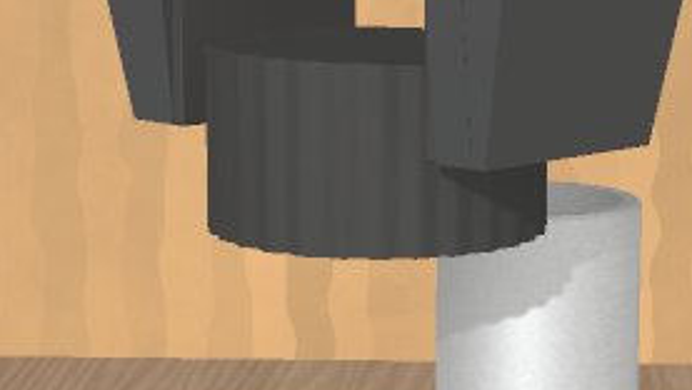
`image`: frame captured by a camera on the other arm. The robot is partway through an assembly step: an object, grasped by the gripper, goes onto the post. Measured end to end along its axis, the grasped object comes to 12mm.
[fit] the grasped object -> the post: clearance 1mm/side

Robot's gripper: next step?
Move the object 10.8 mm to the right and 12.1 mm further from the camera. Then slide it straight on.
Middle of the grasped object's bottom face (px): x=379, y=226
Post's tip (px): x=540, y=197
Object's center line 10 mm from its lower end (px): x=380, y=74
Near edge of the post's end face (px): x=543, y=216
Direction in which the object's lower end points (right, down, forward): [-0.04, 0.98, 0.19]
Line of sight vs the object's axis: 79°
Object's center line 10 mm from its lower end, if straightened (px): x=380, y=74
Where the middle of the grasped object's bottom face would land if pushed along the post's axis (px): x=379, y=228
